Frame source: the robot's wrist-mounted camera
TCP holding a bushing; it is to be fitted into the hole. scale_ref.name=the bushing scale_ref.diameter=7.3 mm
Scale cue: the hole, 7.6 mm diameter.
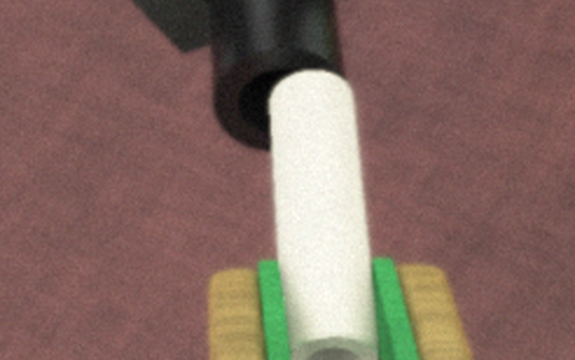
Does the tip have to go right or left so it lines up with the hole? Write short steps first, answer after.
Tip at [311, 101], hole at [280, 101]
Gap along the axis ≈ 1.8 mm
Pushed straight in, it lands at [310, 88]
Its miss has a component of 30.5 px right
Scale that way ≈ 11.26 px/mm
Offset = 30.5 / 11.26 = 2.7 mm
Answer: left

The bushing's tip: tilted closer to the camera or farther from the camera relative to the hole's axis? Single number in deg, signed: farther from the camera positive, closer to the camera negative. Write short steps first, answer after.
If it were straight, the bushing would be seen about 40° from end-on
It's seen about 43° from end-on
Its tail end leans 43 - 40 = 3° farther from the camera, so its tip points closer to the camera
Answer: -3

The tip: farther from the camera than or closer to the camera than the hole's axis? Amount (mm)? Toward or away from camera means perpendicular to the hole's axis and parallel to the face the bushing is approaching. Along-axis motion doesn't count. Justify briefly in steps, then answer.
Tip at [311, 101], hole at [280, 101]
Gap along the axis ≈ 1.8 mm
Pushed straight in, it lands at [310, 88]
Its miss has a component of 9.6 px closer to the camera
Scale that way ≈ 8.61 px/mm
Offset = 9.6 / 8.61 = 1.1 mm
Answer: closer, 1.1 mm

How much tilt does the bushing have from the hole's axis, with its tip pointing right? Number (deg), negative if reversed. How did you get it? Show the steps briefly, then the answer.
Tip at [311, 101]
20 mm back along its center line: [325, 274]
If it were straight, that would be at [329, 265]
The difference has a component of 5.1 px left
At about 12.71 px/mm, that's 5.1 / 12.71 = 0.4 mm
Its tail end leans asin(0.4 / 20) = 1° that way, so its tip points right
Answer: 1
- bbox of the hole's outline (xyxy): [238, 68, 323, 133]
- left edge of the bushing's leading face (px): [270, 105]
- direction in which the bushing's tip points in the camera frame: [0.01, -0.74, 0.68]
